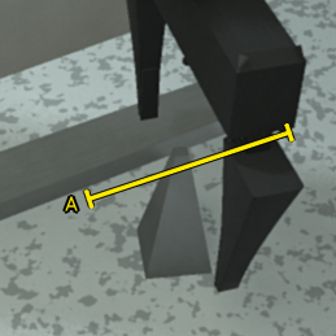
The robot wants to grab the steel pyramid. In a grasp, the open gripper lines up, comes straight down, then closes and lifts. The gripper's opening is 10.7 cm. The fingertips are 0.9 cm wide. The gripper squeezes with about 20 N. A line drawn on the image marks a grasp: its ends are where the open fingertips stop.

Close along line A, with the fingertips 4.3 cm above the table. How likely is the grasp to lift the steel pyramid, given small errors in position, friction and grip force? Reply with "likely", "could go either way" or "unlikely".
unlikely
